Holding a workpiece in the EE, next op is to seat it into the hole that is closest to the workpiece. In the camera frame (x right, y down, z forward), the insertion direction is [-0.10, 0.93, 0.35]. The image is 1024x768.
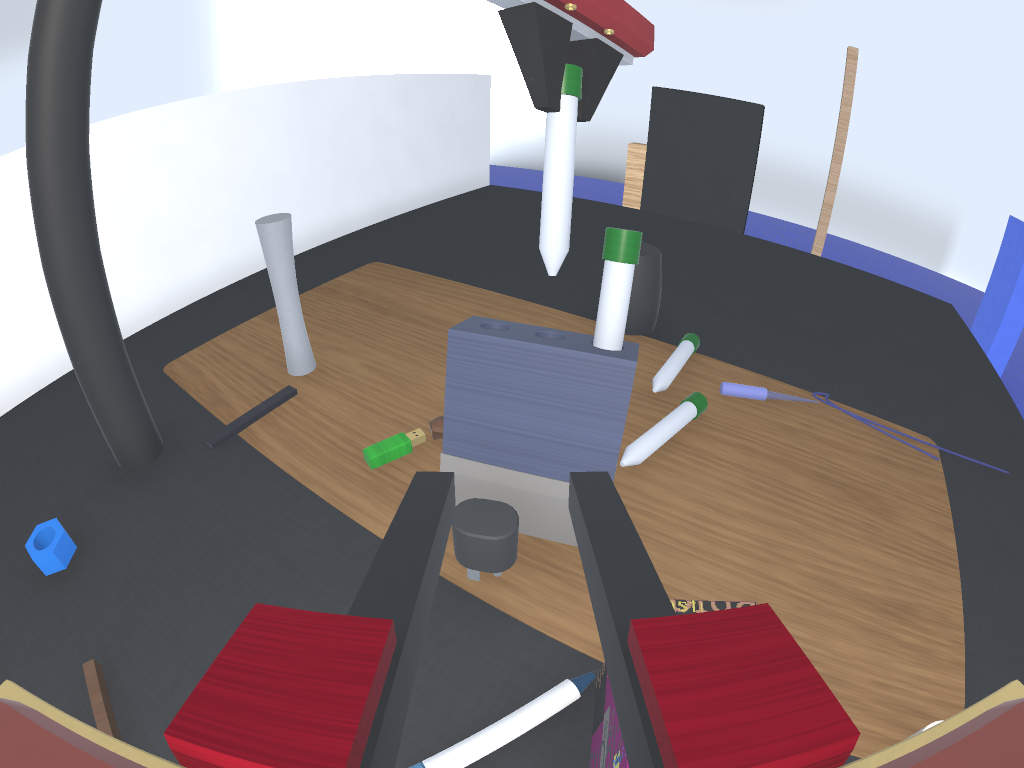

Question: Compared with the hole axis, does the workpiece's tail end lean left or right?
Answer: left
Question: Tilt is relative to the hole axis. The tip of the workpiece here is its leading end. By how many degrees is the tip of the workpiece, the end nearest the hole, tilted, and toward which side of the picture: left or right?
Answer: 2.7° to the right
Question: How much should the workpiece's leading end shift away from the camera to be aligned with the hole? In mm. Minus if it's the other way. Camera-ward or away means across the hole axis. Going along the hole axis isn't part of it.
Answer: -0.3
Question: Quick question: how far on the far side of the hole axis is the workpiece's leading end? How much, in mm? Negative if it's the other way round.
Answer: 0.3
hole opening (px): (550, 335)
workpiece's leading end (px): (552, 275)
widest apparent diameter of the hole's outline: 32 px
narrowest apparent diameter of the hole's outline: 8 px
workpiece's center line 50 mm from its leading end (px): (558, 170)
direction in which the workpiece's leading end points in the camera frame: [-0.05, 0.93, 0.35]
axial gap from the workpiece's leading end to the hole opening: 29.2 mm
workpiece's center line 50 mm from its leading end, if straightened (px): (563, 170)
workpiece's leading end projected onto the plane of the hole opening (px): (545, 334)
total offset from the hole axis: 2.6 mm
